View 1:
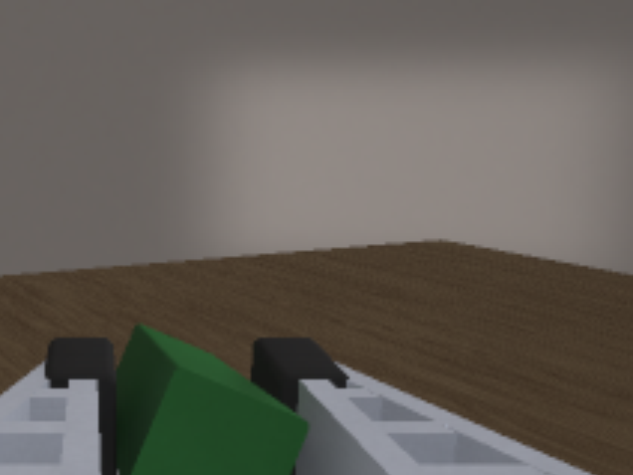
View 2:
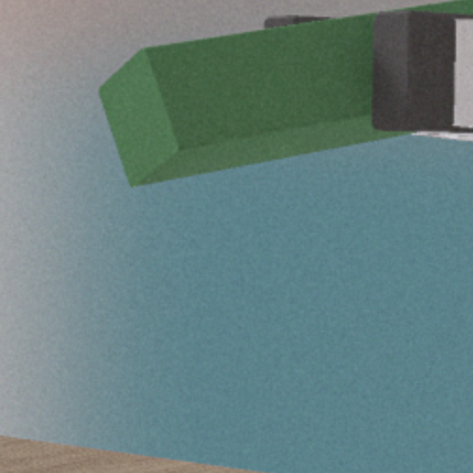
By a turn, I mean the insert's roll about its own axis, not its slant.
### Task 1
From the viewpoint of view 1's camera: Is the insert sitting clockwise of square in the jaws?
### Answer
Yes
